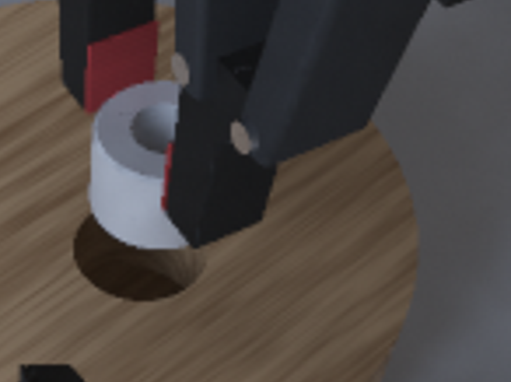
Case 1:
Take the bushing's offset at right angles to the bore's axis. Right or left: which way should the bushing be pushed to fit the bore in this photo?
It should be pushed to the left.

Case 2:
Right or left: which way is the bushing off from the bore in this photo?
It's off to the right.

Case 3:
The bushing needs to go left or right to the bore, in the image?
Left
